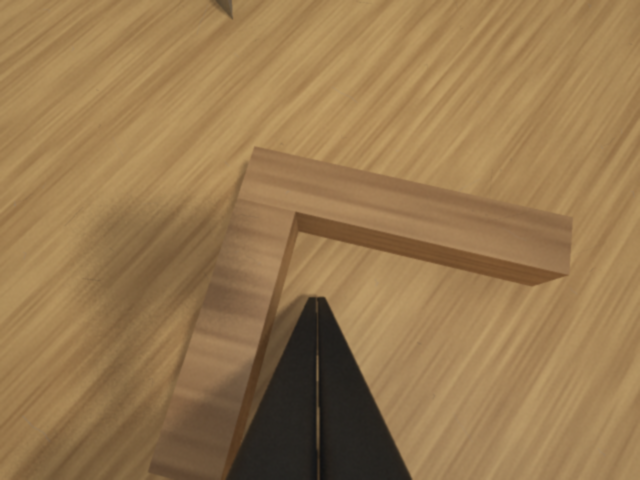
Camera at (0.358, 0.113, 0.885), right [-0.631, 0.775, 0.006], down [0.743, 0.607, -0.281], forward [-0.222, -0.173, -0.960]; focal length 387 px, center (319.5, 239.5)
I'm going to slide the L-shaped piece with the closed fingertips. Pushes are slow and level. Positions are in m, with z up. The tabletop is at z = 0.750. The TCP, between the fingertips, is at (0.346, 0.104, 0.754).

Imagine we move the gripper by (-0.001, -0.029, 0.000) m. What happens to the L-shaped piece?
It slides, and turns clockwise by about 10° (seen from above).
